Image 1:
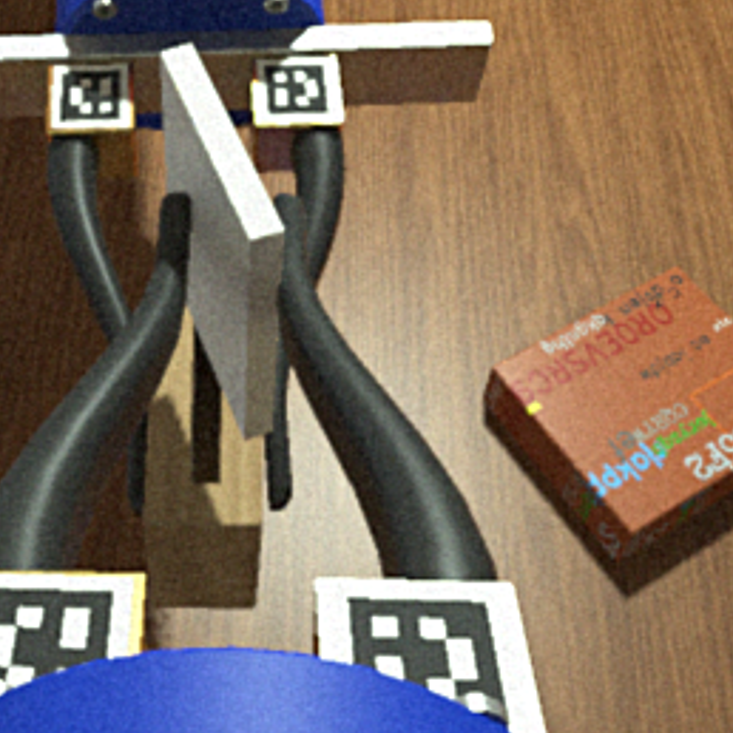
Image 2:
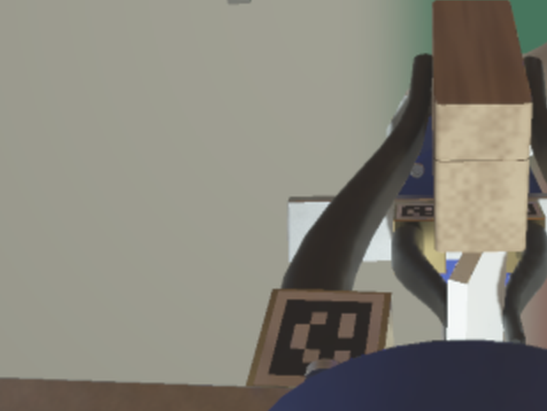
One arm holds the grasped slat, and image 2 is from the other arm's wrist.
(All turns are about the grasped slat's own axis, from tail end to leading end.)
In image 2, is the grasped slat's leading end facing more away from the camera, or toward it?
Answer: toward
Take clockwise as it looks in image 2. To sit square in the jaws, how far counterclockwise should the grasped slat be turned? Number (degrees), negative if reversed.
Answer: 22
